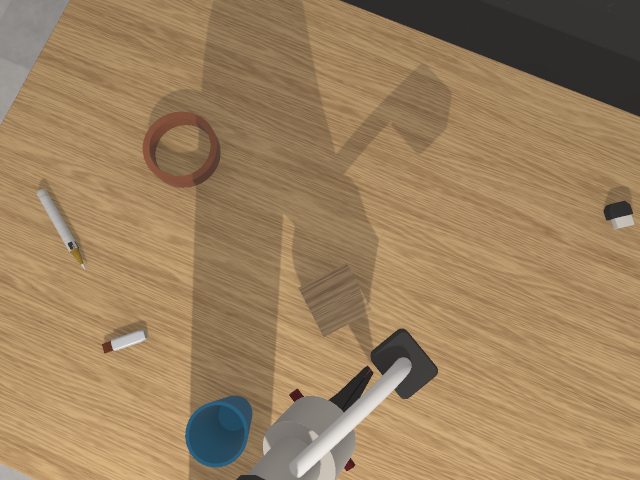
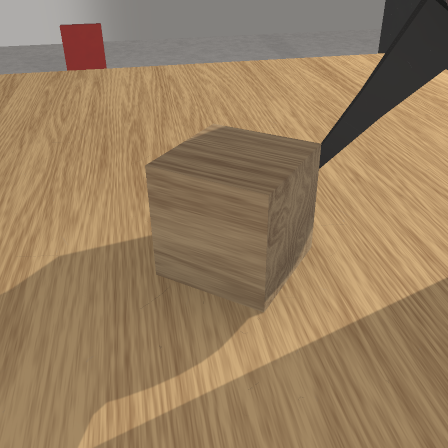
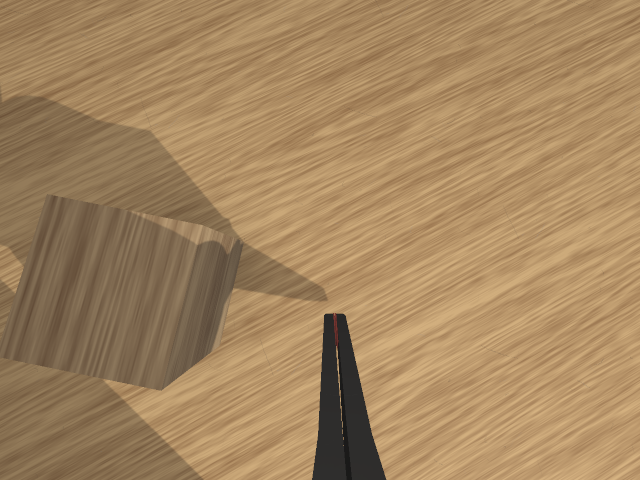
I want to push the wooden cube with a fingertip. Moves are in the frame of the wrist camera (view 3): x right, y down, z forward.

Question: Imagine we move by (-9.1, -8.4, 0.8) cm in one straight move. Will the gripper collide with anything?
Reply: Yes
